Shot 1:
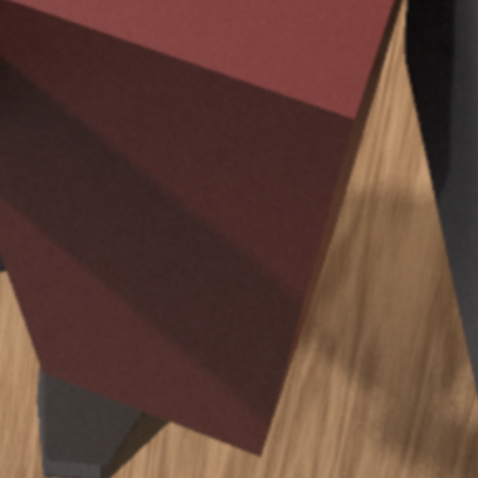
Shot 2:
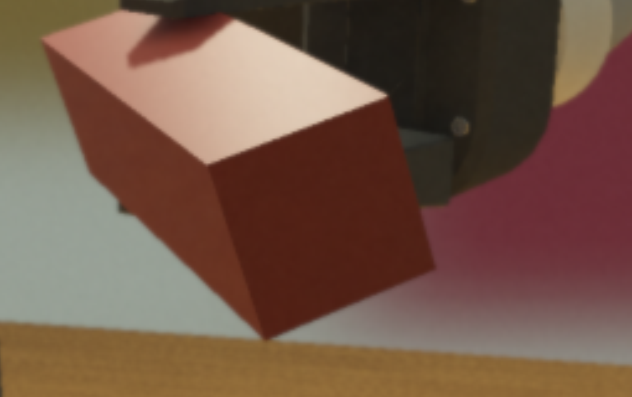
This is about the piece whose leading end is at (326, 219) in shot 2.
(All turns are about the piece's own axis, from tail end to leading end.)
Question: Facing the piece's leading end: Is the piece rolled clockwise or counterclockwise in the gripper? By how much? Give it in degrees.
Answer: Counterclockwise, 19.3°

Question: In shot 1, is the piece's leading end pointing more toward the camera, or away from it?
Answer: Away

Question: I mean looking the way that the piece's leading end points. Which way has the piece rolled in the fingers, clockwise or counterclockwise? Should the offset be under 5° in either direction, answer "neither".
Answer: Clockwise

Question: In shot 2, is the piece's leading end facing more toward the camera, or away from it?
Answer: Toward
